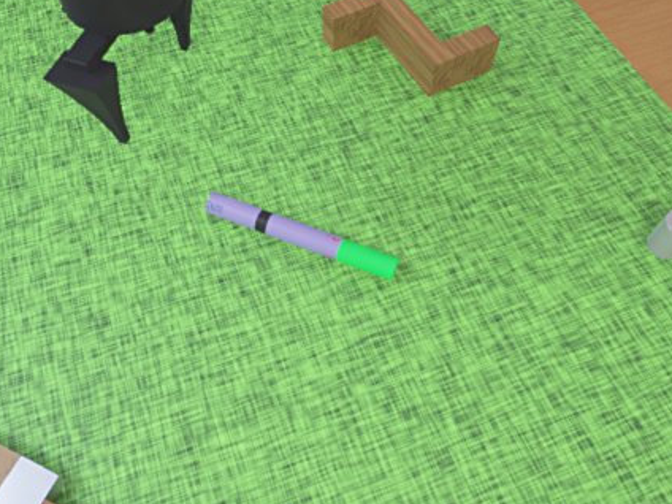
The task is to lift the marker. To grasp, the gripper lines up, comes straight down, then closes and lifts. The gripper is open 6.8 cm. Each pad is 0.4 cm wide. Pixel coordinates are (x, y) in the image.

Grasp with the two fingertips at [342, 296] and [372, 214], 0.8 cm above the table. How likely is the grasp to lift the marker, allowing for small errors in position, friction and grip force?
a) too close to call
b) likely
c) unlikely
b
